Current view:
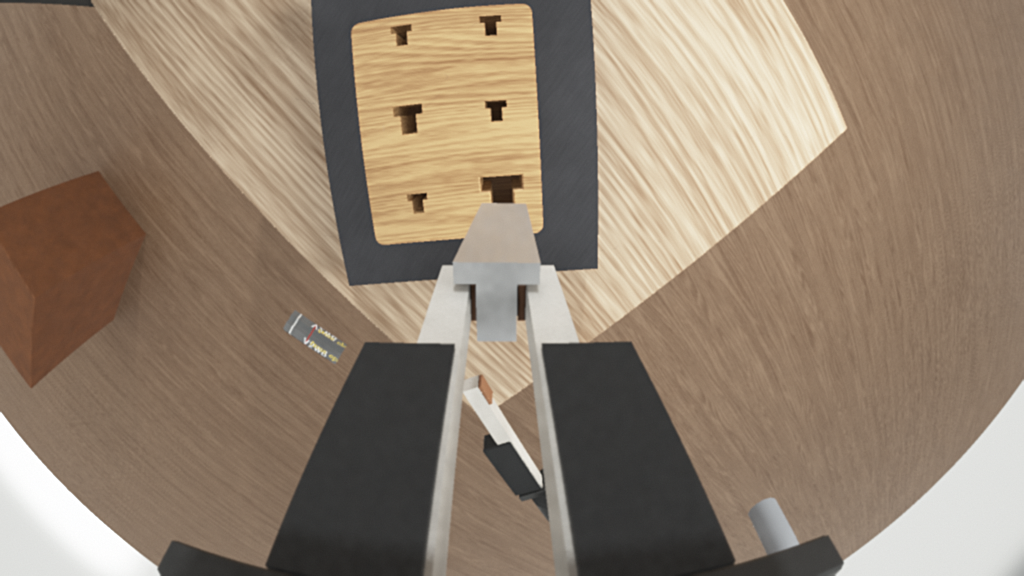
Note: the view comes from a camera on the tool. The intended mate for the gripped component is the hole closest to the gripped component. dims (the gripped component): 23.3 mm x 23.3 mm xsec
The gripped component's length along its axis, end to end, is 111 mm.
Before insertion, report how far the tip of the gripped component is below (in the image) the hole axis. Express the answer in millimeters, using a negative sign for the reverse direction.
+5
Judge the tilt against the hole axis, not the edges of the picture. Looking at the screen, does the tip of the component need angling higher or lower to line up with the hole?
Higher
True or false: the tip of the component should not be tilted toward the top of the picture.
False
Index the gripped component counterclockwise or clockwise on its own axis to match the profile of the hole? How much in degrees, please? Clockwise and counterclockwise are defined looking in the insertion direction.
counterclockwise, 4°
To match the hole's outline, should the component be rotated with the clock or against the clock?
against
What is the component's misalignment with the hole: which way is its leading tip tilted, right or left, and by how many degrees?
Right, 2 degrees
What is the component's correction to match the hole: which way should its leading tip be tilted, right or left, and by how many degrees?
Left, 2 degrees
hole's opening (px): (502, 196)
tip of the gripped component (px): (503, 225)
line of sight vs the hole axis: 12°
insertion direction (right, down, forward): [-0.03, -0.41, 0.91]
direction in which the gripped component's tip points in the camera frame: [0.00, -0.34, 0.94]
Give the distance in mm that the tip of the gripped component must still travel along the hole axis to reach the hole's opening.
Hard to tell when looking along the axis: roughly 41 to 69 mm. A look from the side would help.
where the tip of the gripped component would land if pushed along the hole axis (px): (502, 204)
